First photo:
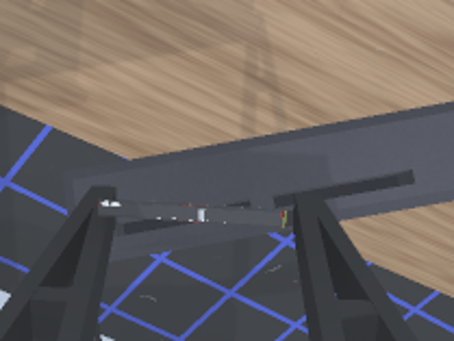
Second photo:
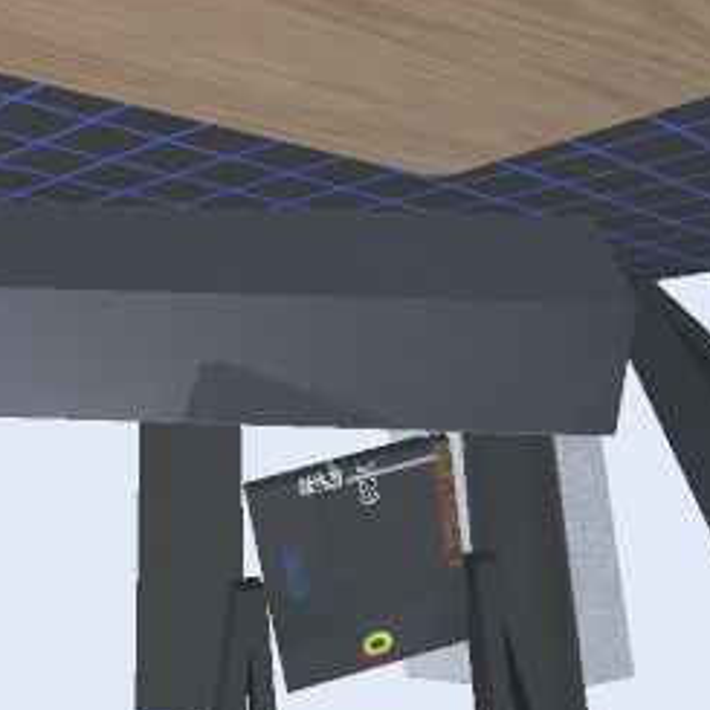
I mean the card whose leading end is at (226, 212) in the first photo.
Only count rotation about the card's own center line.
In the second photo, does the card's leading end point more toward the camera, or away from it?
Toward
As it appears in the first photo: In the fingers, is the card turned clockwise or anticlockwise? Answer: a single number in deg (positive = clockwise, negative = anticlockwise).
1.5
